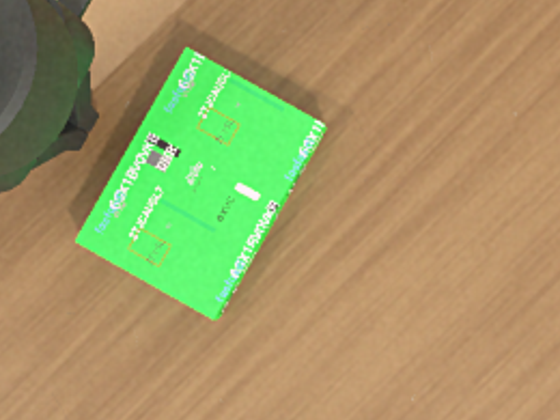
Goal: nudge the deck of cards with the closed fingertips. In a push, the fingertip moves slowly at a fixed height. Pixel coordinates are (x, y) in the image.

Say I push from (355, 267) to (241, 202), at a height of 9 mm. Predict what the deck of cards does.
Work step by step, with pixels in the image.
In the image, it goes mostly left.
The center of mass is at (202, 184).
The push's line passes through the center of mass.
Pushing left, through the center of mass, slides it with almost no turn.
Answer: It slides along with almost no turn.
